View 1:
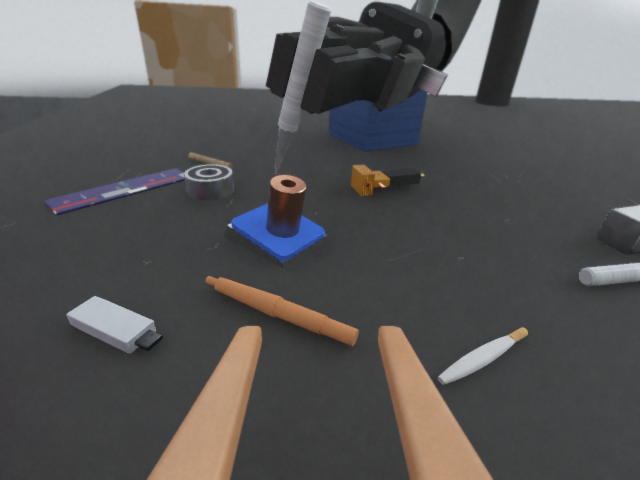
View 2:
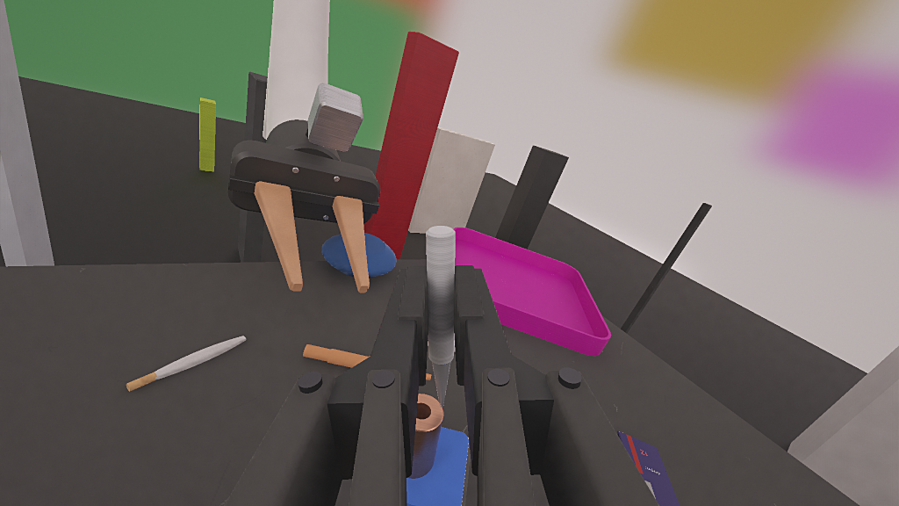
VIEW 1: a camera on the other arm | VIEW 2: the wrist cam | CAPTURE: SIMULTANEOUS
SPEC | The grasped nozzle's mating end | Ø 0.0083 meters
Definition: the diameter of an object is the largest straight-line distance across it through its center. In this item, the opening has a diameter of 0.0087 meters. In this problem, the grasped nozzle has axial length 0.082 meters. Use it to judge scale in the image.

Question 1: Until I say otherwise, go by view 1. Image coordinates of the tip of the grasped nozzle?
(275, 173)

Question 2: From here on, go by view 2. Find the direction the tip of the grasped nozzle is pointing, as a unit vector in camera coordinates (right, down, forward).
[-0.01, 0.92, 0.40]

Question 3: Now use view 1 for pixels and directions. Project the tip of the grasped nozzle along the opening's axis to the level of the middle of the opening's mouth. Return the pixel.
(274, 178)

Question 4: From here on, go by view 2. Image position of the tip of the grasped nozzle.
(441, 406)

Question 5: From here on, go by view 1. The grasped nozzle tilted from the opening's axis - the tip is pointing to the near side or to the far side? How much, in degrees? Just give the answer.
Far side, 4 degrees

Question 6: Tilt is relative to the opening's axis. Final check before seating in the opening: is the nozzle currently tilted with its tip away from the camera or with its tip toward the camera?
It is tilted with its tip 4° away from the camera.

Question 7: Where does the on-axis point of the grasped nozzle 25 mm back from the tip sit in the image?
(286, 131)

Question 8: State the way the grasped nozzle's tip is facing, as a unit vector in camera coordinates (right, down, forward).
[-0.30, 0.72, 0.62]

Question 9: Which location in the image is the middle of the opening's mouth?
(288, 183)

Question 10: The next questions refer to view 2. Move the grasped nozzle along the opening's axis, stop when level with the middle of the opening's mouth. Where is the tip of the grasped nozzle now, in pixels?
(440, 411)

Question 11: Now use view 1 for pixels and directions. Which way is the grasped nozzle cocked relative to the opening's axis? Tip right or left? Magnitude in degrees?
Left, 8 degrees

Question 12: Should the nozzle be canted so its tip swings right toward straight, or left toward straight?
Right

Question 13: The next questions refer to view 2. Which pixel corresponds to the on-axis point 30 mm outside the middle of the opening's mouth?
(430, 357)

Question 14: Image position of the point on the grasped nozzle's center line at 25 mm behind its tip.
(441, 361)

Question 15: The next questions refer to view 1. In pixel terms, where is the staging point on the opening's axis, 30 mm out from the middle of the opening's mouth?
(295, 130)

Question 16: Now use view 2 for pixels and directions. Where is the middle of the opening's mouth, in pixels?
(421, 410)

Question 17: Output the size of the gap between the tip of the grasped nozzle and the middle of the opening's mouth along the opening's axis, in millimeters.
3.3 mm

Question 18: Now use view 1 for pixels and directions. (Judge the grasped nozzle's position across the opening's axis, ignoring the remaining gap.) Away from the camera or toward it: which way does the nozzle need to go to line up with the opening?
toward

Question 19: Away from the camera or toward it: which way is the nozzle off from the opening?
away

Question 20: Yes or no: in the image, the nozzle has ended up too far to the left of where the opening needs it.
Yes

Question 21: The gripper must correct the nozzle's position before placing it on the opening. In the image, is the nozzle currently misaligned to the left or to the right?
To the left

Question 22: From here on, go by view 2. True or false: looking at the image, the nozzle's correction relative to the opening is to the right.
False
